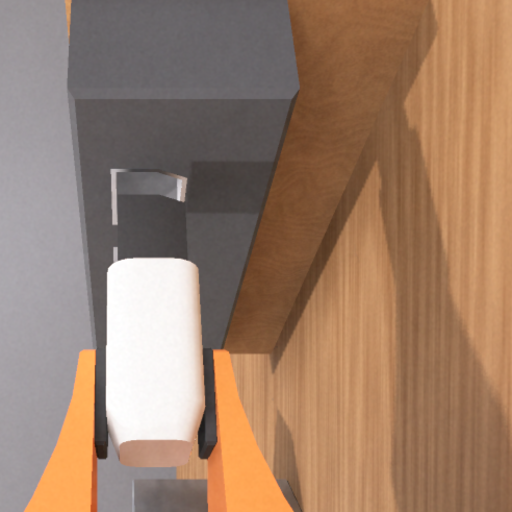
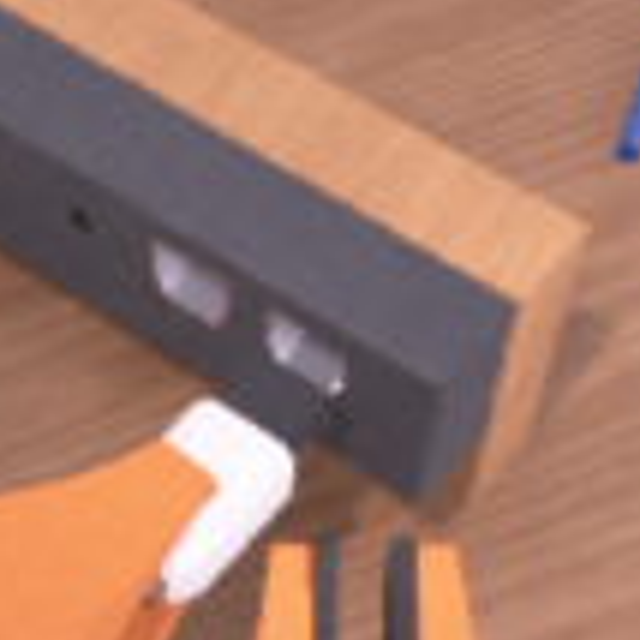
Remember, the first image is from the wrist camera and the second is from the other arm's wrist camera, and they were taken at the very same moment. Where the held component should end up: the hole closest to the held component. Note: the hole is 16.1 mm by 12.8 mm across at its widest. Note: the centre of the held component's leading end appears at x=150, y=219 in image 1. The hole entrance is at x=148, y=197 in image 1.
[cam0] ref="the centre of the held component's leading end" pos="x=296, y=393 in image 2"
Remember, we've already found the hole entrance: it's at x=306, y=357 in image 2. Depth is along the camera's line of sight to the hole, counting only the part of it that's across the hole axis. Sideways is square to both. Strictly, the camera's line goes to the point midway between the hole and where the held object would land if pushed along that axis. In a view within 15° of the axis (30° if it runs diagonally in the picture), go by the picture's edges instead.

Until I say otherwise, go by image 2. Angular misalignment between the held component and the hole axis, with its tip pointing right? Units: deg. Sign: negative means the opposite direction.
0
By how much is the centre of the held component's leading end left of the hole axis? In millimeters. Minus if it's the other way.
-3.1
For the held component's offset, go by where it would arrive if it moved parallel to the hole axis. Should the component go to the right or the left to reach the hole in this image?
The left
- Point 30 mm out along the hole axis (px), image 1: x=150, y=331
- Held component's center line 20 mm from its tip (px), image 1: x=152, y=310
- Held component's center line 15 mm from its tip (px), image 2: x=245, y=446
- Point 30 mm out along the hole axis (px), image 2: x=204, y=463
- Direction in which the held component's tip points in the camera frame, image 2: [0.59, -0.66, 0.46]
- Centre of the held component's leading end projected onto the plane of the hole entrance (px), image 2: x=320, y=367
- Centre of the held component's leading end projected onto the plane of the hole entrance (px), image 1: x=150, y=187
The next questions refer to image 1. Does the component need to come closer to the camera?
No.
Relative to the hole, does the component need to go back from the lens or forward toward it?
Back from the lens, 3.3 mm.
